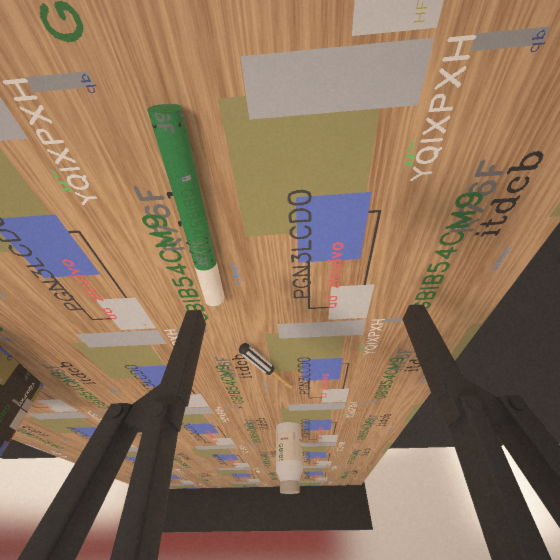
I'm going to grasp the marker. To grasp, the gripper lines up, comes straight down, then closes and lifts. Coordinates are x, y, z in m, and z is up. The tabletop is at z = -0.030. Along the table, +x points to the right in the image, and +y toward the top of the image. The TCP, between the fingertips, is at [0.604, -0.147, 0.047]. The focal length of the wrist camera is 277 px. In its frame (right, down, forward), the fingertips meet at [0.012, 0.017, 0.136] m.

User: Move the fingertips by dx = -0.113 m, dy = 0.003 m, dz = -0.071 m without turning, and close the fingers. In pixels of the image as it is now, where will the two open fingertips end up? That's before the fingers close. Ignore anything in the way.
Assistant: [52, 229] and [200, 225]

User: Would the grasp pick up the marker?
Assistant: No
